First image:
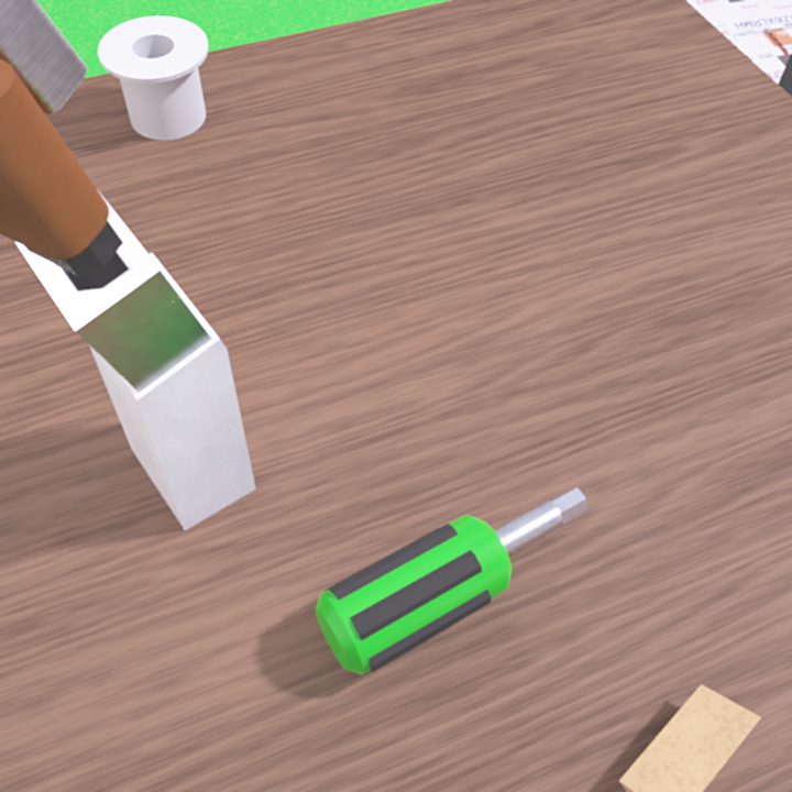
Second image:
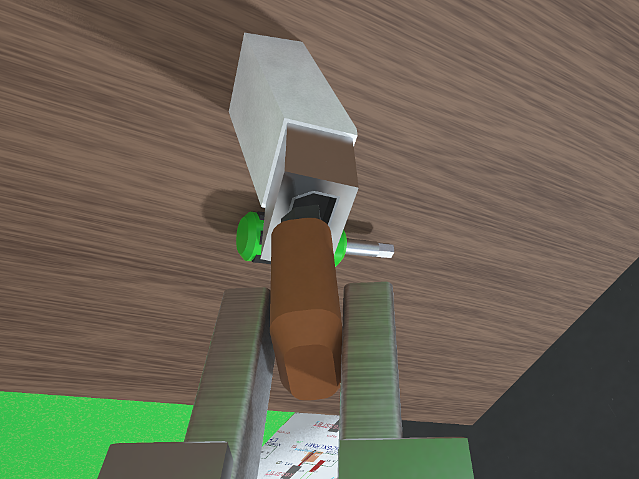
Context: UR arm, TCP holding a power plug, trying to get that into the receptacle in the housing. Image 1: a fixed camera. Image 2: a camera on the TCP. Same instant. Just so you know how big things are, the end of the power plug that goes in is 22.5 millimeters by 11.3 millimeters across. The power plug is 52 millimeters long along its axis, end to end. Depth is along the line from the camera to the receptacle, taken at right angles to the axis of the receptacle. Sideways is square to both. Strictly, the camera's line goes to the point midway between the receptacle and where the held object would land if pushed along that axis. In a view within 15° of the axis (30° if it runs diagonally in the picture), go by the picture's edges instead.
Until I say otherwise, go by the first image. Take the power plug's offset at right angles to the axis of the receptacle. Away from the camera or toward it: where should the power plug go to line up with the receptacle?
Away from it
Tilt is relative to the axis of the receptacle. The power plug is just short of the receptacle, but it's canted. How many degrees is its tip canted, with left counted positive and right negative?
+2°
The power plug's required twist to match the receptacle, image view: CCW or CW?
CW
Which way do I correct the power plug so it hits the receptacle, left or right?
right
